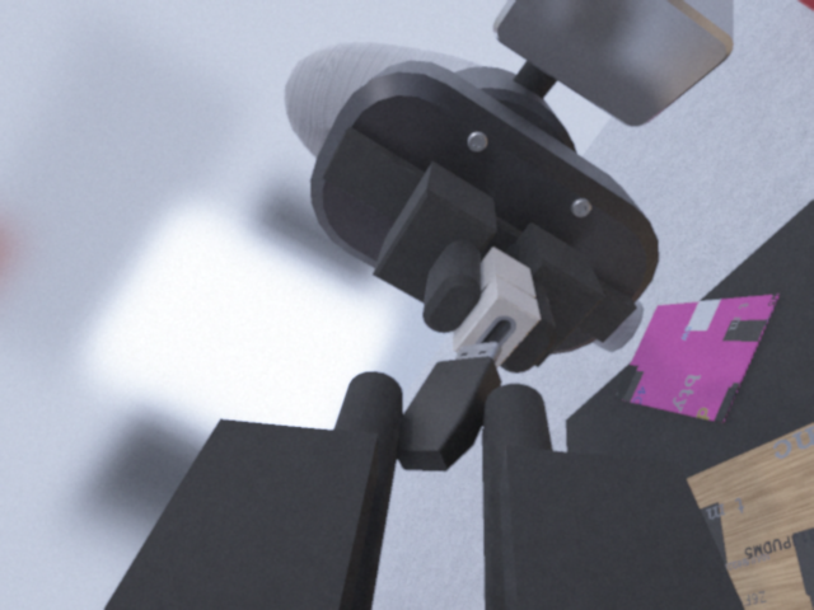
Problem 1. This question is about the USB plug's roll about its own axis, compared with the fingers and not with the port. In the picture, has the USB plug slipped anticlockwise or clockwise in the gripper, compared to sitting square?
anticlockwise
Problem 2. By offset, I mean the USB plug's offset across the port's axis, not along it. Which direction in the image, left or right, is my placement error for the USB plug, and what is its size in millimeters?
Left, 2.8 mm
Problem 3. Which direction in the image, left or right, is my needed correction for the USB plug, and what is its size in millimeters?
Right, 2.8 mm
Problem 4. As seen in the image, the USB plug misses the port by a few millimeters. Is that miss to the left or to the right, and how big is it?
To the left, 2.8 mm
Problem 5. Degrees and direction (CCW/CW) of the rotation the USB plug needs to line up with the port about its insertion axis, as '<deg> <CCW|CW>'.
36 CCW
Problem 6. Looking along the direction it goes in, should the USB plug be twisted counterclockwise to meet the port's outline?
Yes.
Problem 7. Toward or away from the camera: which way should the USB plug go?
Away from the camera
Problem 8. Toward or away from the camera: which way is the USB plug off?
Toward the camera
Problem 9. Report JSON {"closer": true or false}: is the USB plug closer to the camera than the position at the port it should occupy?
{"closer": true}
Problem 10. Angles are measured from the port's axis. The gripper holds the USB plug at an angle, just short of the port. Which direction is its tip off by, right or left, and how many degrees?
Right, 18 degrees
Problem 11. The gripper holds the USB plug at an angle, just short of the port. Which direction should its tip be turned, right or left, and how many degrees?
Left, 18 degrees
